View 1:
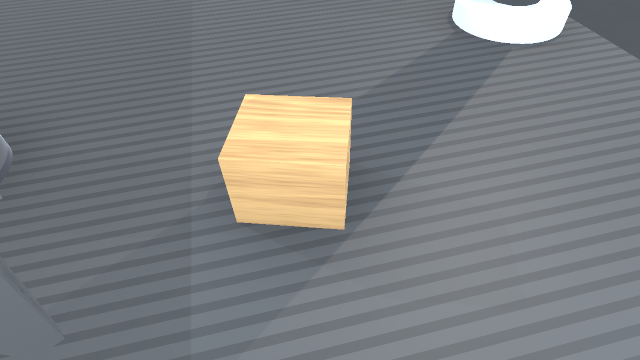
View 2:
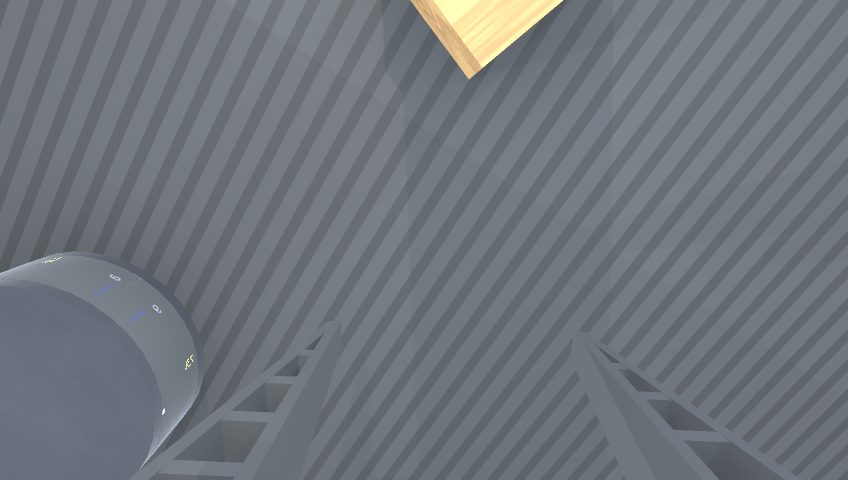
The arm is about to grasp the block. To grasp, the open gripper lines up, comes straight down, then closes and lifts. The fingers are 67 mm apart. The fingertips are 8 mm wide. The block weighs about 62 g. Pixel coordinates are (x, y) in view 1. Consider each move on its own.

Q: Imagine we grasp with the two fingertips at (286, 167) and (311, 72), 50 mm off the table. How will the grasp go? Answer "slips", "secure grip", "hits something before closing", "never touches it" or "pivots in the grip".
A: never touches it

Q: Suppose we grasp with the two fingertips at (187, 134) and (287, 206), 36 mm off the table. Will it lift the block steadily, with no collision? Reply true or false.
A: false

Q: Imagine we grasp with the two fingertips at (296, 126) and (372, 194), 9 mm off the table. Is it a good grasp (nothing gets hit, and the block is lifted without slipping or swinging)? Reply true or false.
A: false
